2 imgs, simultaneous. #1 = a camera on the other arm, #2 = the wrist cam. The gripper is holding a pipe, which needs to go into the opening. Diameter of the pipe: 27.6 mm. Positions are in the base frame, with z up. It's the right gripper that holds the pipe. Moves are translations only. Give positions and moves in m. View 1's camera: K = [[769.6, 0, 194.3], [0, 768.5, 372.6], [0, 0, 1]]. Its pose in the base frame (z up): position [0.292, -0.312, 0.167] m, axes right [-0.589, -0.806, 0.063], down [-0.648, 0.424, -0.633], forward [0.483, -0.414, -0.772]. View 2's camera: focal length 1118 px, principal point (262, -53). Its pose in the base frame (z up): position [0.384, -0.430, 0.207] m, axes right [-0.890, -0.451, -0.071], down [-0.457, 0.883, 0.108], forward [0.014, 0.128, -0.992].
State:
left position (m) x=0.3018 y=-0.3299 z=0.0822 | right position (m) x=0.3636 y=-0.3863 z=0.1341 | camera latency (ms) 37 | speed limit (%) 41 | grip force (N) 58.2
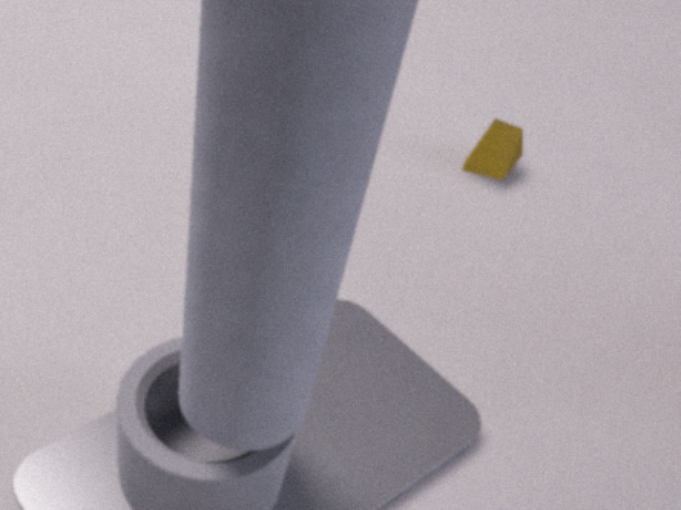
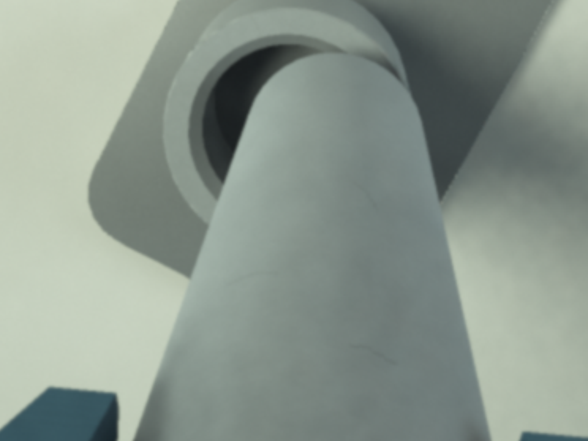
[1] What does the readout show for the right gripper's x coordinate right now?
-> 0.3636 m

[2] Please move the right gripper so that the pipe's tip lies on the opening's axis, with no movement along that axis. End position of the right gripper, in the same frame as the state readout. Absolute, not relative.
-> x=0.3698 y=-0.3823 z=0.1341

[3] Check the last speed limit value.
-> 41%
